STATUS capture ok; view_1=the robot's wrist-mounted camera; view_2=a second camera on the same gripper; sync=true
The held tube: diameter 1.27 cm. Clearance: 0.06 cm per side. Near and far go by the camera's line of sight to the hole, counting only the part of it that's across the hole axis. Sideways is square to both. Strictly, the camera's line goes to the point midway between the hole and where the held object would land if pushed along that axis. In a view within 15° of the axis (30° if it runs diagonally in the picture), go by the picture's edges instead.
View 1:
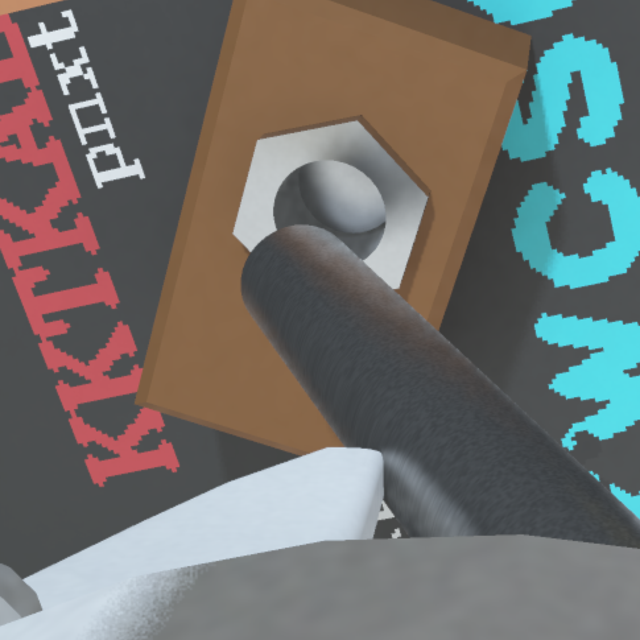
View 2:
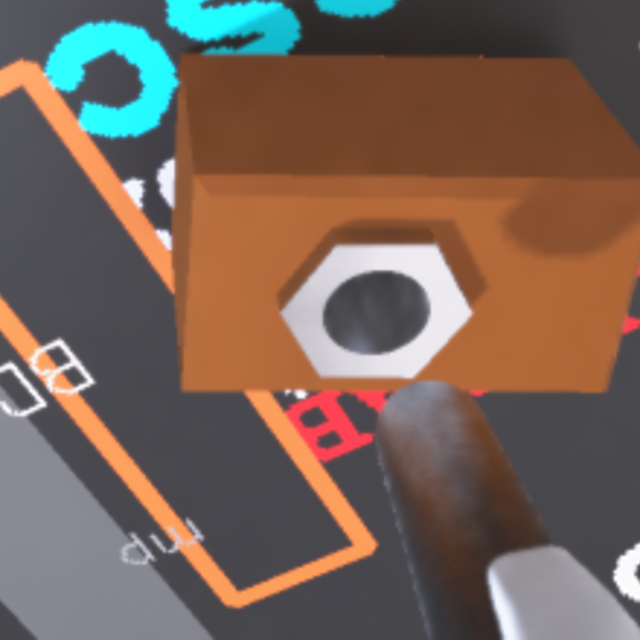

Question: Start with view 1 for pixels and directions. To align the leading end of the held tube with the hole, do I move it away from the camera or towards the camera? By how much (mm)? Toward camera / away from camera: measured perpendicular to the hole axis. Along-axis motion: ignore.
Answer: Towards, 1 mm
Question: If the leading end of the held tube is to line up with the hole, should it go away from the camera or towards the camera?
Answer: Towards
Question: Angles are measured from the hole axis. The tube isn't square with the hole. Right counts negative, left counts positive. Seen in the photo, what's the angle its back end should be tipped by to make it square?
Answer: 22°
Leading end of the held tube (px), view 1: (298, 281)
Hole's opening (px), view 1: (329, 215)
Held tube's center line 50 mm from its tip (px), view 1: (478, 485)
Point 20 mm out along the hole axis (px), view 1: (298, 265)
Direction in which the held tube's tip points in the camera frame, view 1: [-0.42, -0.35, 0.84]
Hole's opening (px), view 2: (376, 313)
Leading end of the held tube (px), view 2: (432, 438)
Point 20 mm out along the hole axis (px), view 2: (416, 439)
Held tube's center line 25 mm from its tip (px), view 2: (480, 555)
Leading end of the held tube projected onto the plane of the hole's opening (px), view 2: (389, 310)
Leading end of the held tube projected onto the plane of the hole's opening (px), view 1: (330, 229)
